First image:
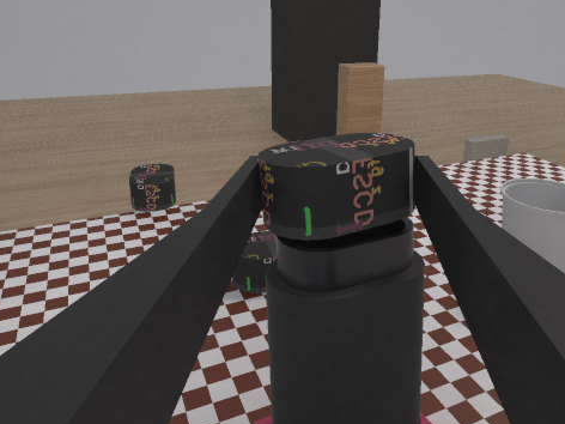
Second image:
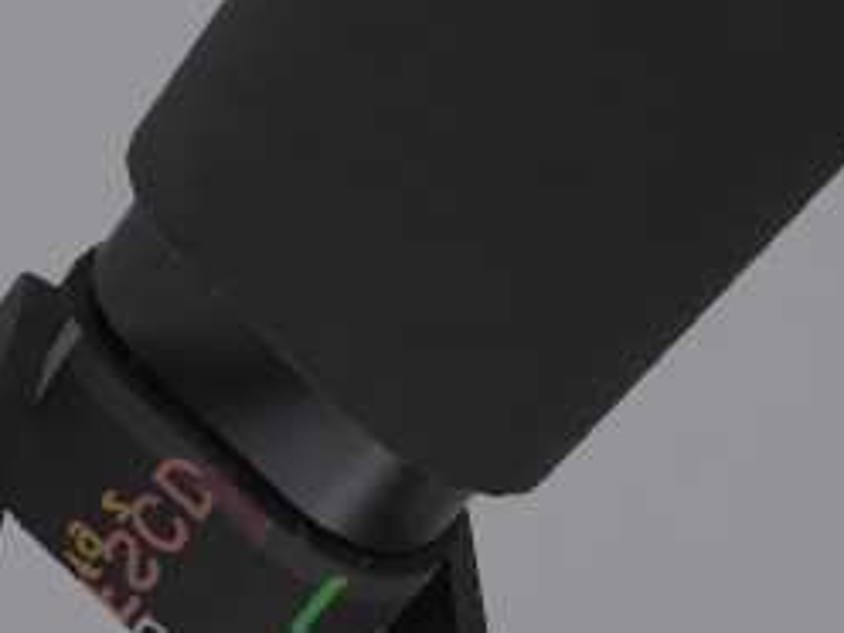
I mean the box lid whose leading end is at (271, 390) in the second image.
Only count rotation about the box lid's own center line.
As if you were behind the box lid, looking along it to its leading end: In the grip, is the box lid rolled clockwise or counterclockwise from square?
Counterclockwise
